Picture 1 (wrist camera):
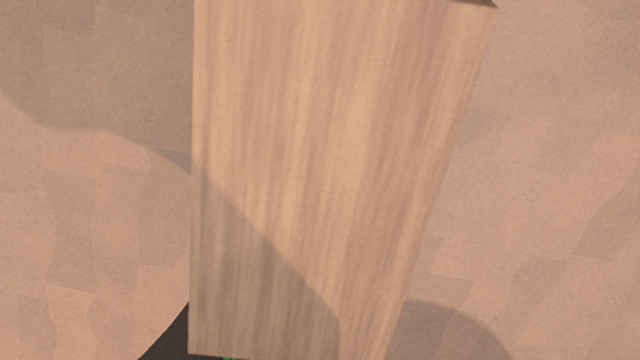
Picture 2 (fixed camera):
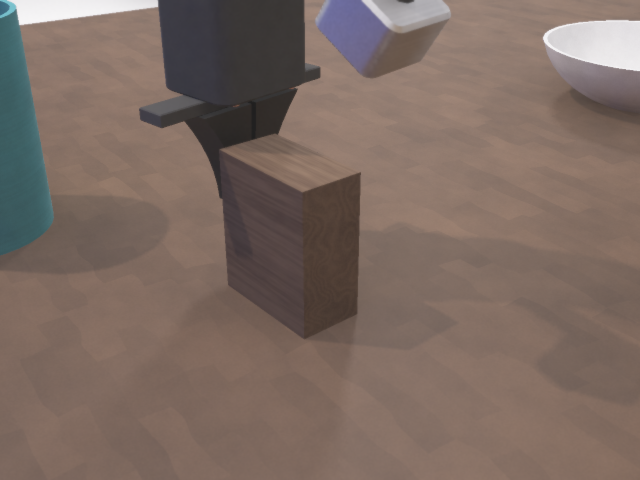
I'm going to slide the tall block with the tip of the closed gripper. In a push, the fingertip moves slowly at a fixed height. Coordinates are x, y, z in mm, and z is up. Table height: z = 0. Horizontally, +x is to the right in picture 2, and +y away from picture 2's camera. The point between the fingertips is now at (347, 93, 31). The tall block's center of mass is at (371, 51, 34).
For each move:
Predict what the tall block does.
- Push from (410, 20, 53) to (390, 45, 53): It slides, and turns counterclockwise by about 10° (seen from above).
